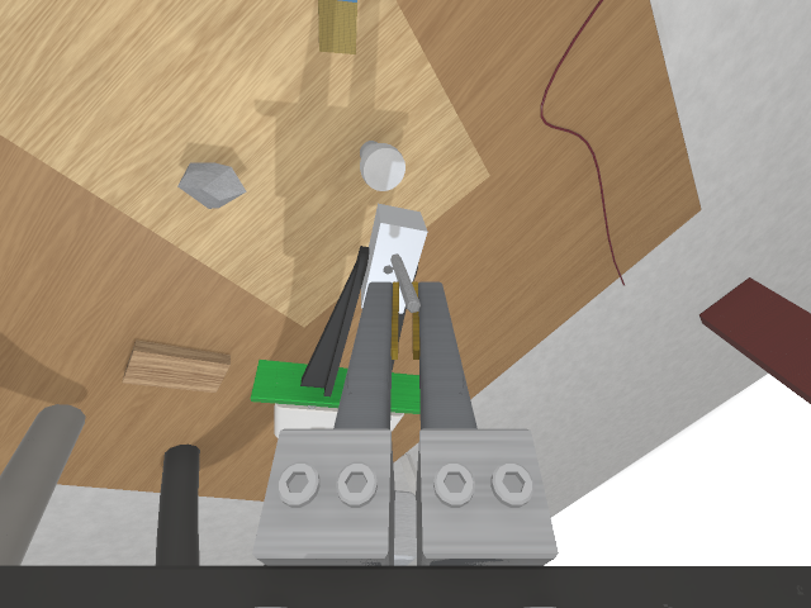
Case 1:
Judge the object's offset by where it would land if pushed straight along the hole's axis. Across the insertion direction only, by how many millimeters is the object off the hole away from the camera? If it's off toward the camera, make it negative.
-7.4 mm

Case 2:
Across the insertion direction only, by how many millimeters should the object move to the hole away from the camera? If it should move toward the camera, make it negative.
+7.4 mm

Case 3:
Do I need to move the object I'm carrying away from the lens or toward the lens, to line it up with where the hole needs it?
I need to move it away from the lens.

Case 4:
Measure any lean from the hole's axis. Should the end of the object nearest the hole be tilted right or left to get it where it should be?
right

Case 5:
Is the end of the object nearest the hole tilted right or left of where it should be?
left

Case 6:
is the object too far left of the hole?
no

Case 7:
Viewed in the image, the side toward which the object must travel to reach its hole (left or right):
Left

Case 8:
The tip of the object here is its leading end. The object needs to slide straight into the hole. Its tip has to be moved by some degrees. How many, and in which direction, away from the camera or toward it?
8 degrees, toward the camera.
